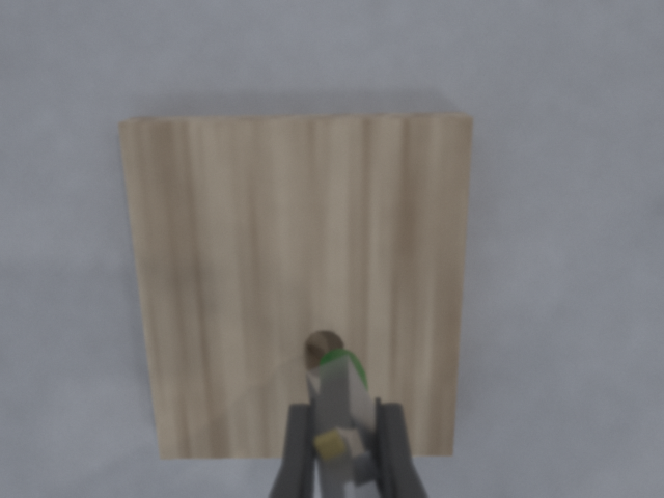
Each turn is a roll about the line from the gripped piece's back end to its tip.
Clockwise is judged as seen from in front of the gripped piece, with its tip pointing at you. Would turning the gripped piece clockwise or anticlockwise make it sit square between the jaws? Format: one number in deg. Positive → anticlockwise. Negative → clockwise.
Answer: 25
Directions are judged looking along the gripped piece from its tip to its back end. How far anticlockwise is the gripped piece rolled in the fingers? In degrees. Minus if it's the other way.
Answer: -25
